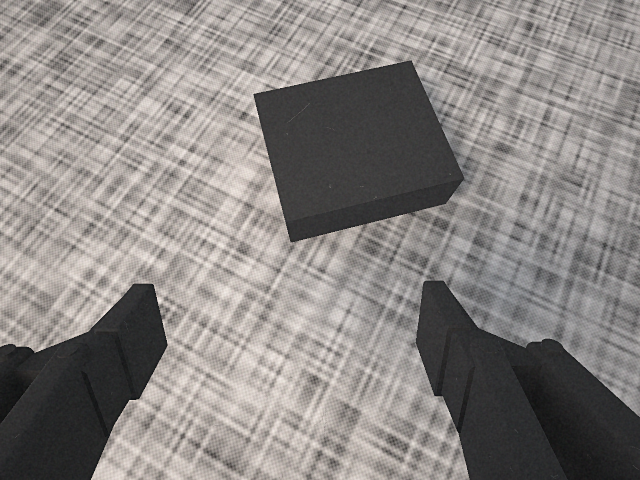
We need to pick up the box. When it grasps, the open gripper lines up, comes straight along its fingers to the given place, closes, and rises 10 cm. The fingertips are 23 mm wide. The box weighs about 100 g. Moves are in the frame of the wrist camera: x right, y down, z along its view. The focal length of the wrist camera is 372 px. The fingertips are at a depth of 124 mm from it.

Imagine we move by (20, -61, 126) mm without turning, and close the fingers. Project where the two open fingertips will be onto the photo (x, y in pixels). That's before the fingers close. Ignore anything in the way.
(271, 187) and (398, 185)

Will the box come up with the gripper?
No.
